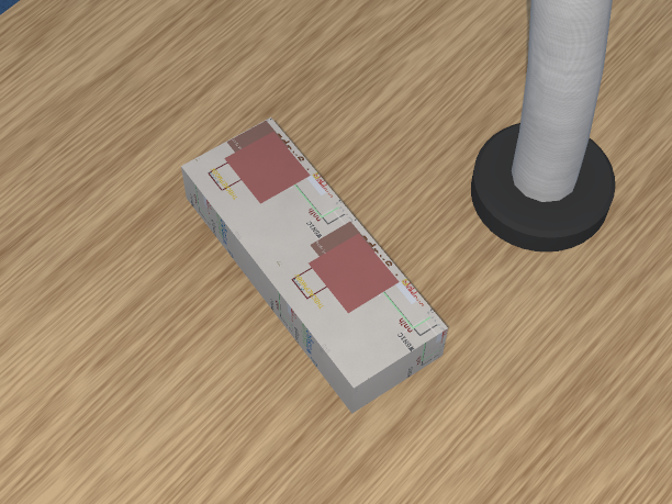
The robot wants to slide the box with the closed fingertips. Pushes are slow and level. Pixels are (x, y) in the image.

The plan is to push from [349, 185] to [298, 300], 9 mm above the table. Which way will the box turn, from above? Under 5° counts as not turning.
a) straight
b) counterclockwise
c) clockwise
a
